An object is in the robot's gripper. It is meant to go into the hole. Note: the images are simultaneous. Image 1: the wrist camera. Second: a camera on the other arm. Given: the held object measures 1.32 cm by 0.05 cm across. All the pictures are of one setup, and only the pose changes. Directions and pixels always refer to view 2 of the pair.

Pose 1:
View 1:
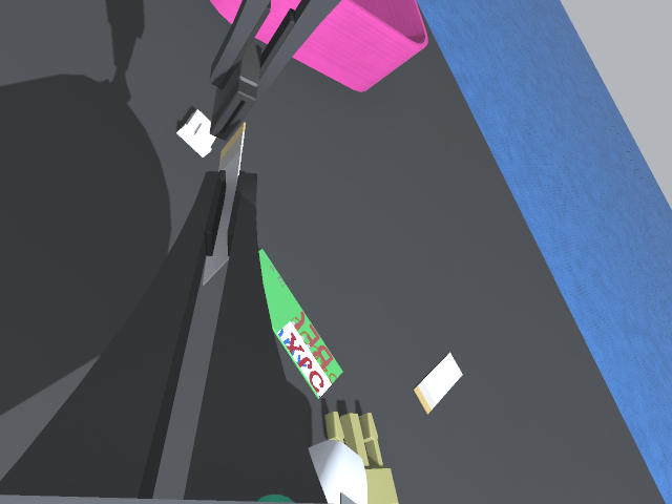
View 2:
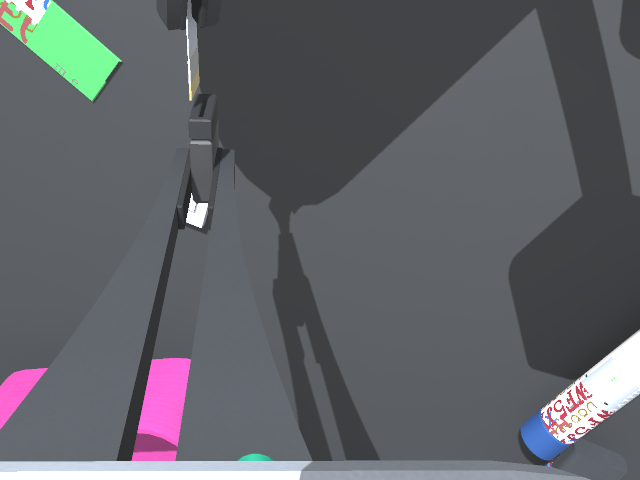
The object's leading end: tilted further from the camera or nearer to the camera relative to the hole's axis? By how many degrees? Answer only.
0°
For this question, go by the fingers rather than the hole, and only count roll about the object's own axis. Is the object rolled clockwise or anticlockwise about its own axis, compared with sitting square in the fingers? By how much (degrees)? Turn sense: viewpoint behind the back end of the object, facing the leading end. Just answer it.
clockwise, 31°
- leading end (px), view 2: (194, 91)
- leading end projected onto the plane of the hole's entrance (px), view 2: (195, 99)
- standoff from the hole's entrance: 0.0023 m

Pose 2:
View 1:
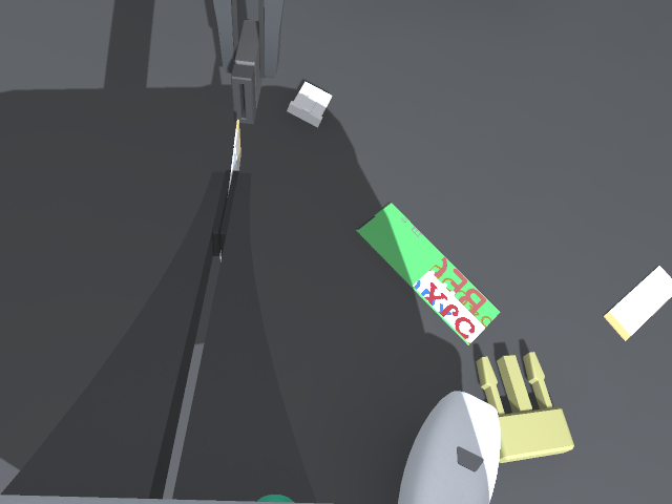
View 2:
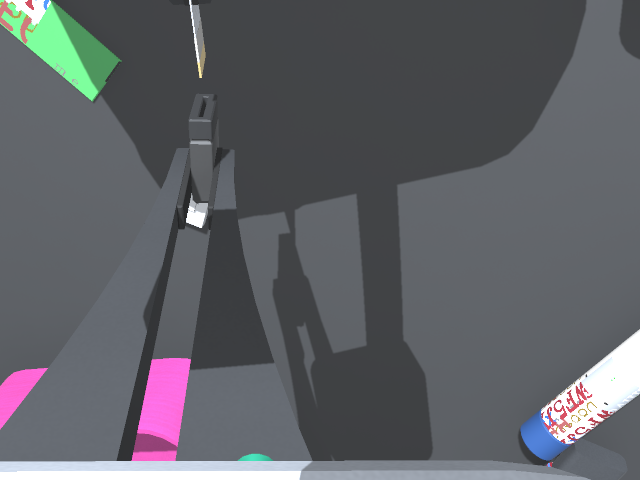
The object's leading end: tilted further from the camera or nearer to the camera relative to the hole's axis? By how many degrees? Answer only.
further, 6°
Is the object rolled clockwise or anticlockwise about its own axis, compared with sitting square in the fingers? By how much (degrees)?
0°
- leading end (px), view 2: (202, 66)
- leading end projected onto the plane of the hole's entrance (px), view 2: (204, 99)
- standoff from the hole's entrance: 0.0089 m

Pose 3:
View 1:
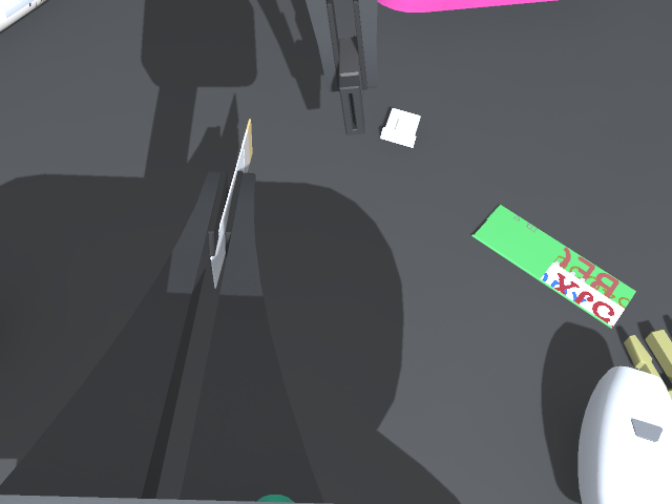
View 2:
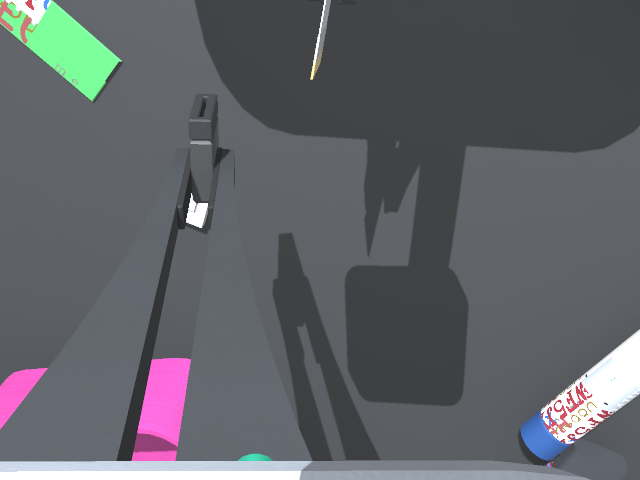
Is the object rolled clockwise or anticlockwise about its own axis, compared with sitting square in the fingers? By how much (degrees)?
0°
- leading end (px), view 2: (315, 71)
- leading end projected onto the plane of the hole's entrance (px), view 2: (313, 117)
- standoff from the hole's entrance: 0.0120 m

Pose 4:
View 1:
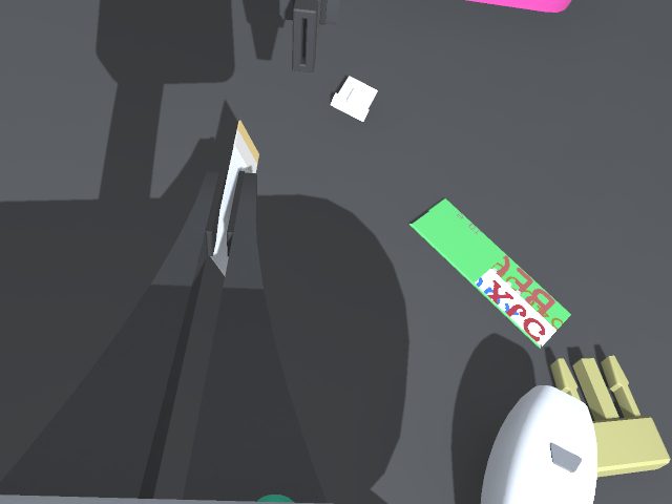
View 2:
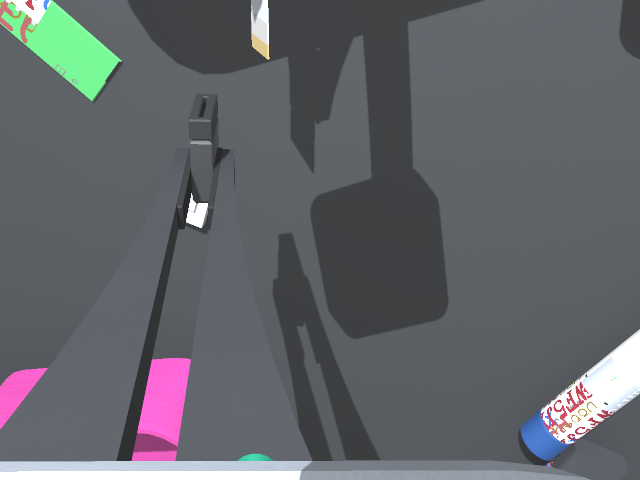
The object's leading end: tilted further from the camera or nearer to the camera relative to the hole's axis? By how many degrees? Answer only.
0°
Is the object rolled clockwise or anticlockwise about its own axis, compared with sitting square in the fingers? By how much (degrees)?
anticlockwise, 22°
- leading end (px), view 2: (260, 52)
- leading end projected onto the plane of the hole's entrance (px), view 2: (260, 70)
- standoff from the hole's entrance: 0.0053 m

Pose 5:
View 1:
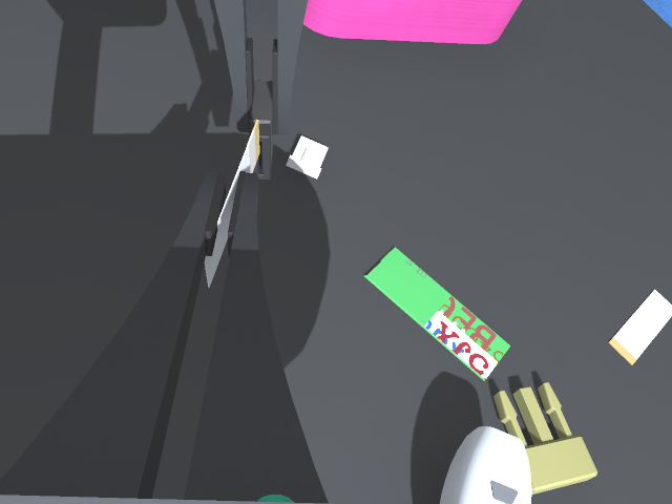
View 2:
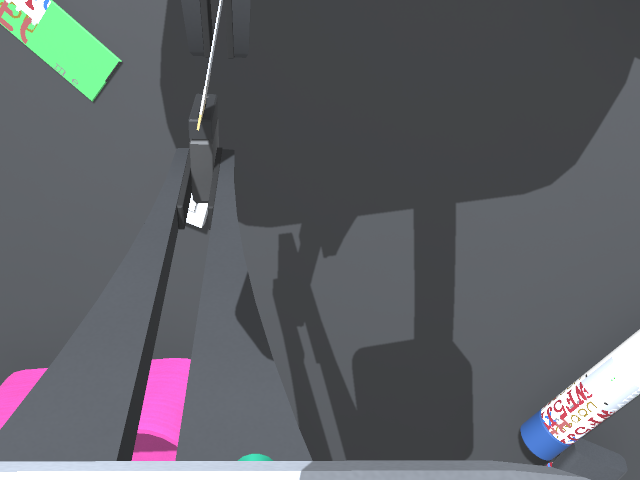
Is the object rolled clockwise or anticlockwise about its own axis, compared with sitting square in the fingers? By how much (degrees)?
0°
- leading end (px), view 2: (200, 119)
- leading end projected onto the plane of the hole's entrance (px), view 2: (200, 120)
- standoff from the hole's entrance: 0.0002 m

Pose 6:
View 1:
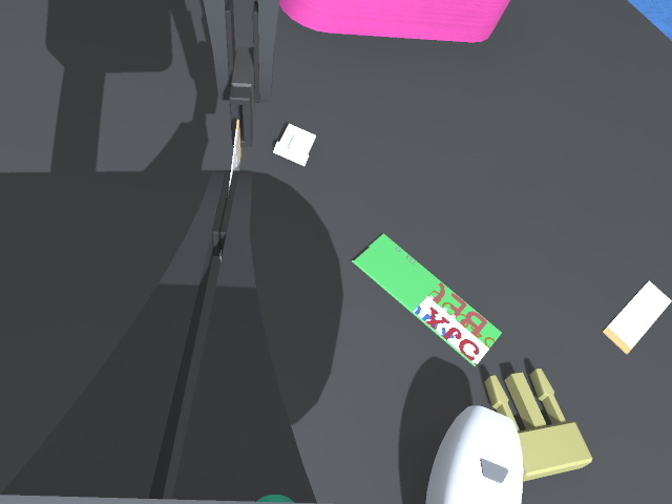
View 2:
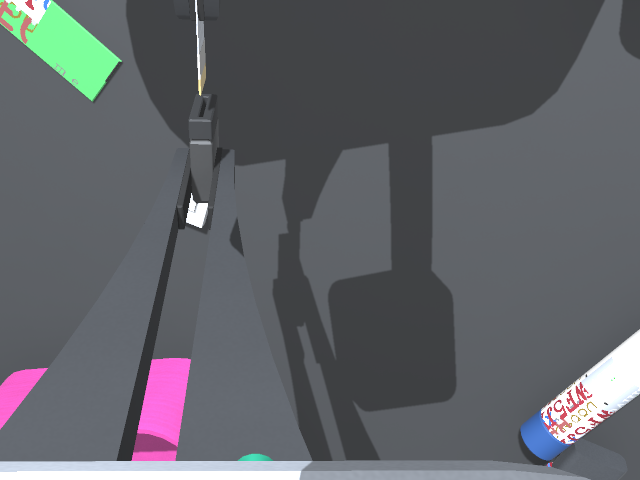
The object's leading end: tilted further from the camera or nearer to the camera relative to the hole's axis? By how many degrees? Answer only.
0°
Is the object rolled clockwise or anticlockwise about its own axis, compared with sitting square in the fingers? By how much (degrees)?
0°
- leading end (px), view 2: (202, 85)
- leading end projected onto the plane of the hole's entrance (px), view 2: (203, 106)
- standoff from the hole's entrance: 0.0054 m
